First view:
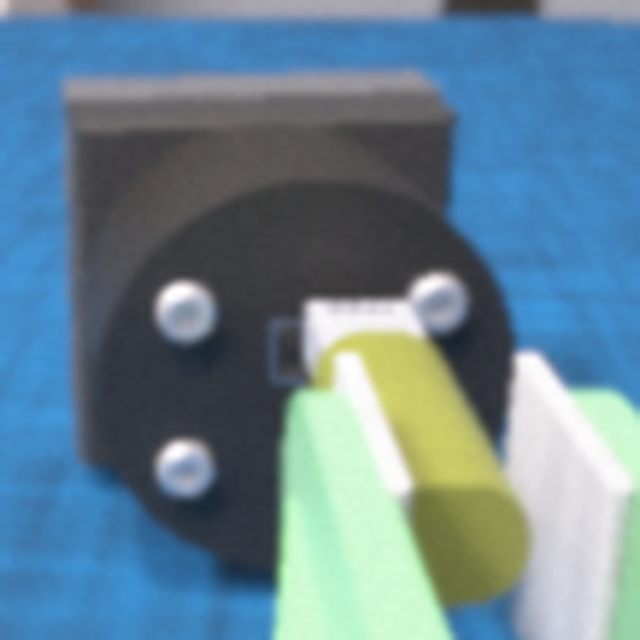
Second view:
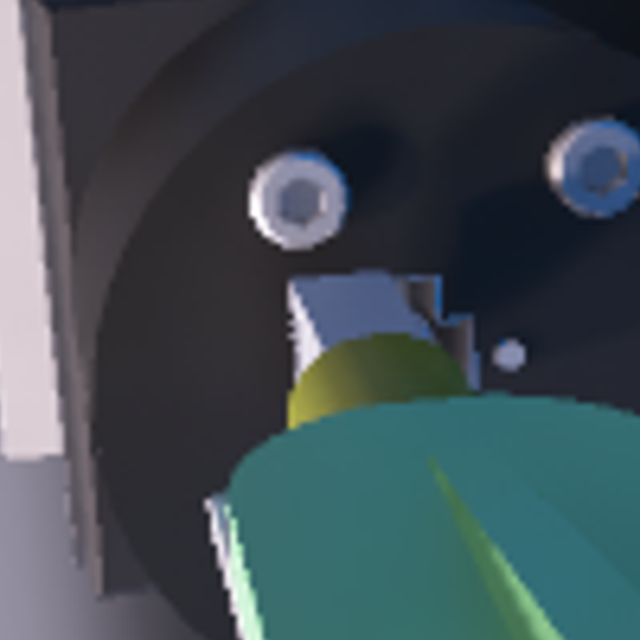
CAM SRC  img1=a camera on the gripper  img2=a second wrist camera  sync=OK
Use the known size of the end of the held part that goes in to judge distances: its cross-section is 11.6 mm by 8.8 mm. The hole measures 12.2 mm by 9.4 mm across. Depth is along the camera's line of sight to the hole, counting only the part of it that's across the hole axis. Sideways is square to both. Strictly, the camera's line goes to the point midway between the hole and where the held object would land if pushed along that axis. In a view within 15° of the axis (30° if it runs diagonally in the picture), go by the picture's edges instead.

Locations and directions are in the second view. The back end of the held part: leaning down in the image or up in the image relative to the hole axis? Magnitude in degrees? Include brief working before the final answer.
Leading end at (340, 353)
10 mm back along its center line: (365, 405)
If it were straight, that would be at (365, 394)
The difference has a component of 10.8 px down in the image
At about 14.73 px/mm, that's 10.8 / 14.73 = 0.7 mm
Its back end leans asin(0.7 / 10) = 4° that way, so its leading end points up in the image
=> down, 4°

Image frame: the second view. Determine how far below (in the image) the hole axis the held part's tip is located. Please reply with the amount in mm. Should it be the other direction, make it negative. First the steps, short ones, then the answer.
Leading end at (340, 353), hole at (388, 366)
Gap along the axis ≈ 3.9 mm
Pushed straight in, it lands at (332, 338)
Its miss has a component of 28.0 px up in the image
Scale that way ≈ 13.62 px/mm
Offset = 28.0 / 13.62 = 2.1 mm
=> -2.1

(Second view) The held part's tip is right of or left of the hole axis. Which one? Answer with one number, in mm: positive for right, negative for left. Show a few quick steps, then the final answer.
Leading end at (340, 353), hole at (388, 366)
Gap along the axis ≈ 3.9 mm
Pushed straight in, it lands at (332, 338)
Its miss has a component of 58.1 px left
Scale that way ≈ 14.12 px/mm
Offset = 58.1 / 14.12 = 4.1 mm
=> -4.1

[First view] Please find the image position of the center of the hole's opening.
(326, 348)

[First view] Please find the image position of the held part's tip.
(355, 329)

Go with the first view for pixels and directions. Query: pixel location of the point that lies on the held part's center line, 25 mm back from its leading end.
(392, 415)

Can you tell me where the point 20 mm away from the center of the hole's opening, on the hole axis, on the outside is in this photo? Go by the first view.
(364, 415)

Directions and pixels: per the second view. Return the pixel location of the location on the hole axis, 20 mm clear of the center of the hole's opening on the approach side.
(445, 453)

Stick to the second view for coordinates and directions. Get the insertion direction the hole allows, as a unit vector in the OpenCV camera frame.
[0.01, -0.28, 0.96]

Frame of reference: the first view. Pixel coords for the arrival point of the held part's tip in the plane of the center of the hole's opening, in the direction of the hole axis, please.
(348, 318)

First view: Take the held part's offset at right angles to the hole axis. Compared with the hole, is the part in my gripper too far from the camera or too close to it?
It's too close to the camera.

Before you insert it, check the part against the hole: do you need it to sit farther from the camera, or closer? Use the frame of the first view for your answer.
Farther
